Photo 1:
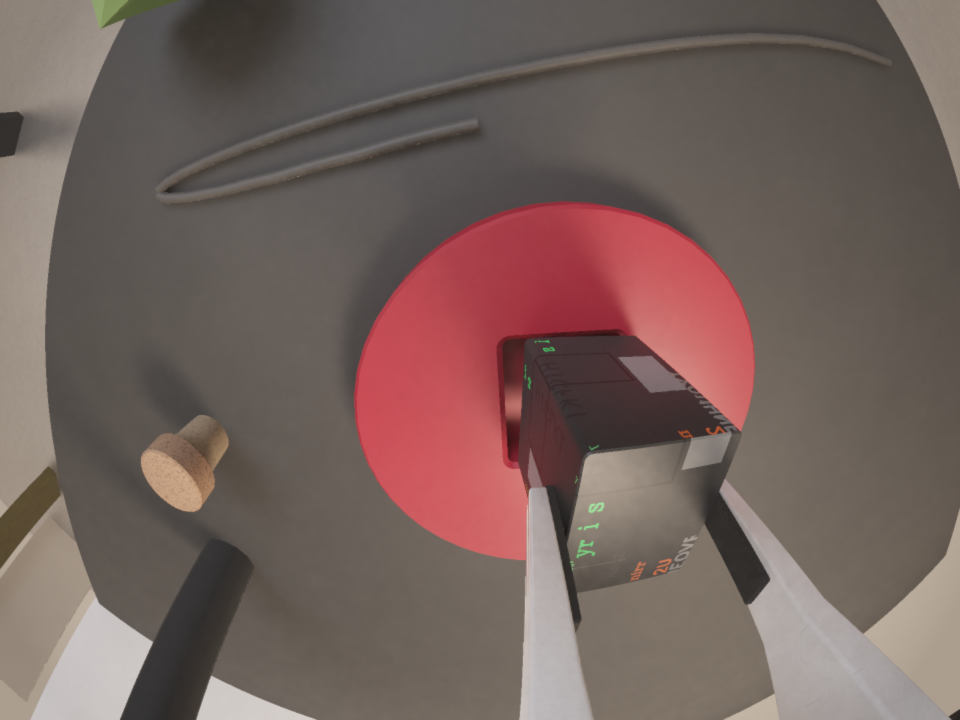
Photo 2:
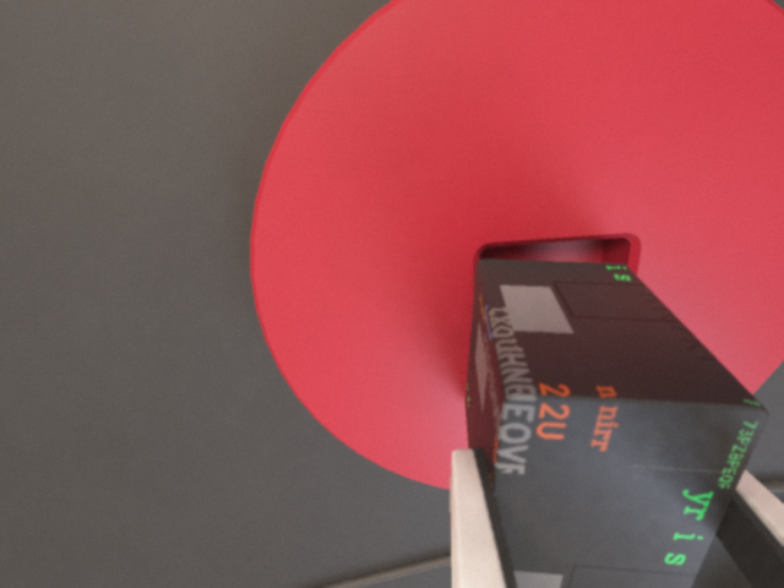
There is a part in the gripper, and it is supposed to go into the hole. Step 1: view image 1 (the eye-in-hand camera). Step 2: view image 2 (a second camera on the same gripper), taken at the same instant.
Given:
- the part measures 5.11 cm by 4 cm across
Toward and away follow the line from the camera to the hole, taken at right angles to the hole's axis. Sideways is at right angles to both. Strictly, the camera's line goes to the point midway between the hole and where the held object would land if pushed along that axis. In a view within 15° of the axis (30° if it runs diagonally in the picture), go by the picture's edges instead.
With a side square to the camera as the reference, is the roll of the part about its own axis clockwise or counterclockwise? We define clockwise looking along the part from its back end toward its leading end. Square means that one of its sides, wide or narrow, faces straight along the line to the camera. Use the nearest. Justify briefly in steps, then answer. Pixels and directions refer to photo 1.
Across its leading end, its midline runs from x=522, y=407 to x=626, y=400
Square to the camera, that would run from x=528, y=431 to x=623, y=375
So it's rolled about 32° clockwise
Final answer: clockwise
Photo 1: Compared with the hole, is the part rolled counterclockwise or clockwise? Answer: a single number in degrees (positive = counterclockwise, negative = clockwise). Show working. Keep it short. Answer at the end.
Across its leading end, its midline runs from x=522, y=407 to x=626, y=400
Matched to the hole, that would run from x=522, y=410 to x=626, y=396
So it's rolled about 4° clockwise
Final answer: -4
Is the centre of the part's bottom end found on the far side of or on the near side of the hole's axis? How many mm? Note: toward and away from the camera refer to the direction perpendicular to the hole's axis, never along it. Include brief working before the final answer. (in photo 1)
Photo 1: leading end at x=576, y=403, hole at x=563, y=405
Photo 2: leading end at x=539, y=341, hole at x=550, y=329
Let g be the gap along the axis, d the offset away from photo 1's camera, and s the offset to the right in photo 1
s ≈ 4.7 mm
In photo 1 it looks 1.0 mm out along the axis: 0.56 g + 0.83 d - 0.02 s = 1.0
In photo 2 it looks 1.5 mm out along the axis: 0.57 g - 0.81 d - 0.16 s = 1.5
Solving: g = 3.0 mm, d = -0.7 mm
Final answer: near side, 0.7 mm
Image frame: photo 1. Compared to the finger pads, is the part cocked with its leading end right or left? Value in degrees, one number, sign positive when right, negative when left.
-5
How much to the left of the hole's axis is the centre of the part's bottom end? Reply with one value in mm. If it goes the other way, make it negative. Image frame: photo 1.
-4.7
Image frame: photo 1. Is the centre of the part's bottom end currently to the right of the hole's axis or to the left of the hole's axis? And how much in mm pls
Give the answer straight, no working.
right, 4.7 mm
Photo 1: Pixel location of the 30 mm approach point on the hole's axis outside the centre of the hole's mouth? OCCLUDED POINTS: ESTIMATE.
x=580, y=458
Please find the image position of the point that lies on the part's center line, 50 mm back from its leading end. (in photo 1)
x=632, y=503
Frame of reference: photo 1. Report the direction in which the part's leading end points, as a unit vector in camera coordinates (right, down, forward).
[-0.09, -0.41, 0.91]
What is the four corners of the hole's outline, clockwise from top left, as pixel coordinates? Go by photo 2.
x=480, y=250, x=635, y=239, x=610, y=396, x=479, y=404
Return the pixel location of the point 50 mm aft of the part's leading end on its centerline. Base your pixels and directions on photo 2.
x=589, y=477
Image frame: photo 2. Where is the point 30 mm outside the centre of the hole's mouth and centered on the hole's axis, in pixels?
x=590, y=391
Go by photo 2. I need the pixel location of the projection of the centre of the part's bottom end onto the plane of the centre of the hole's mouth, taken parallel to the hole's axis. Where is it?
x=536, y=336
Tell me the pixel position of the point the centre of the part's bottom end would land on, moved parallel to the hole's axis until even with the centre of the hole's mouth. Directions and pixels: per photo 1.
x=574, y=399
